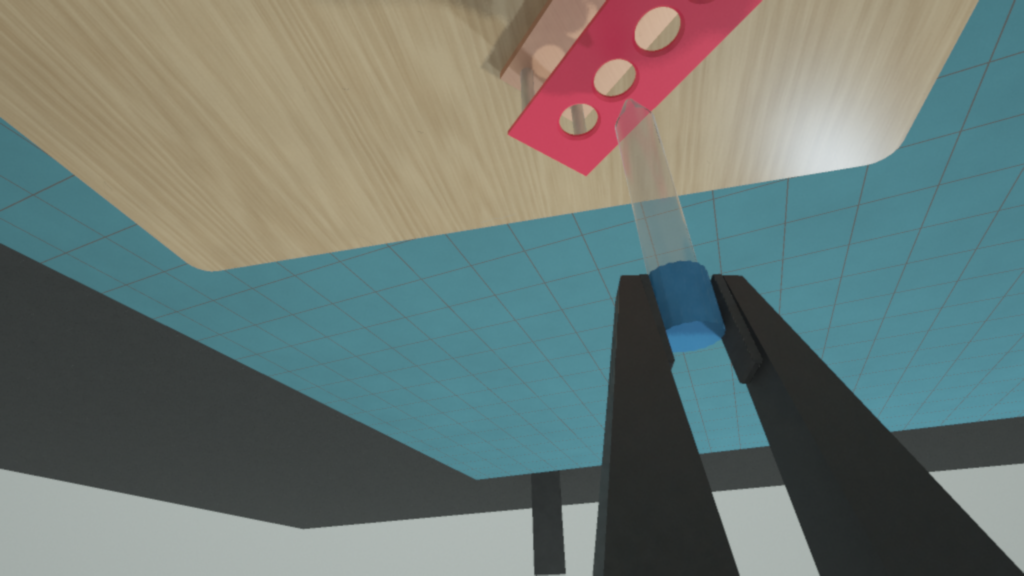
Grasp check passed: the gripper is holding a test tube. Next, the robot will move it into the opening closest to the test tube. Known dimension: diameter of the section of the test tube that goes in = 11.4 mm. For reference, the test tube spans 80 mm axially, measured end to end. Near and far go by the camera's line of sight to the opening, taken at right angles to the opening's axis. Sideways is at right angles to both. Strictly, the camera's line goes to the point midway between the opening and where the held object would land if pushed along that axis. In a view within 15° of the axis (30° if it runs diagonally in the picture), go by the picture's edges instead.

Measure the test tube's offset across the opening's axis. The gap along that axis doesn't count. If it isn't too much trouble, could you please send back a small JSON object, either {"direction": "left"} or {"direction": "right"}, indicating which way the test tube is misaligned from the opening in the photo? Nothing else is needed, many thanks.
{"direction": "right"}

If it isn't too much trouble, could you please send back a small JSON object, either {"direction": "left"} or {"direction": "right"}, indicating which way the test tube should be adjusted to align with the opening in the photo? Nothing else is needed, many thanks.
{"direction": "left"}

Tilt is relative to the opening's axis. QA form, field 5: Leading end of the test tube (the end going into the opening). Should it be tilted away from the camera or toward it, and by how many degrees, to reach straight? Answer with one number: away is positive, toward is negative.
2°

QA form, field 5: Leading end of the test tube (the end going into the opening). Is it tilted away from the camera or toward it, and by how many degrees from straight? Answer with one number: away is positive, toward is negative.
-2°

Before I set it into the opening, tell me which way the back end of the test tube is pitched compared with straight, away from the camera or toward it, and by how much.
Away from the camera by 2°
